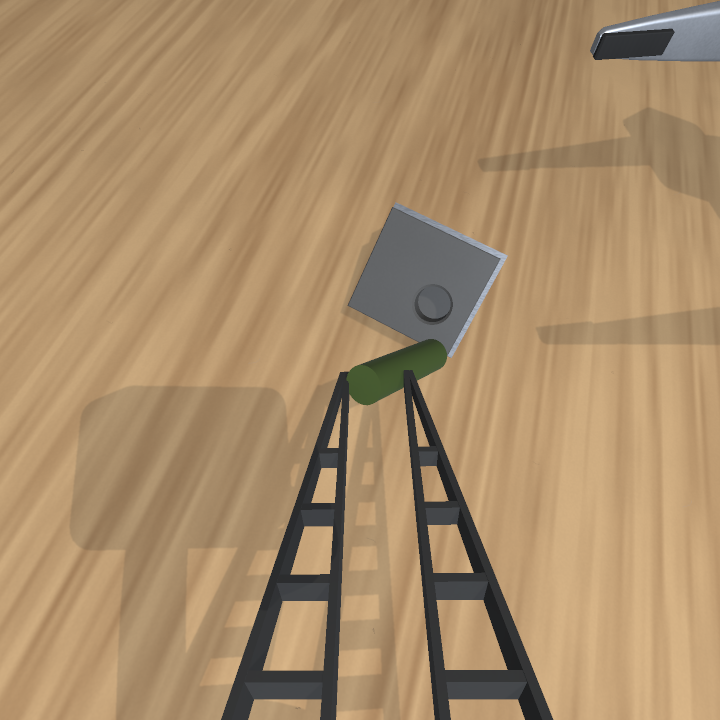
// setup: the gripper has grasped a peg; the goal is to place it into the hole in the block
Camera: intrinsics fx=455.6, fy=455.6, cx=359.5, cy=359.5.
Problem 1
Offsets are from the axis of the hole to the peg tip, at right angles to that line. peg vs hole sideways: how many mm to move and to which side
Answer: 0.8 mm, left
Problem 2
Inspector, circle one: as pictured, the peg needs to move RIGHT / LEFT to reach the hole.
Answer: Left
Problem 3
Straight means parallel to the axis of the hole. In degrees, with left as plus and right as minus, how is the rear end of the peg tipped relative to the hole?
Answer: +20°
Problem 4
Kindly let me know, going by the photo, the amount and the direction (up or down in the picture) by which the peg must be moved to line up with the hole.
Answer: Up, 17.0 mm
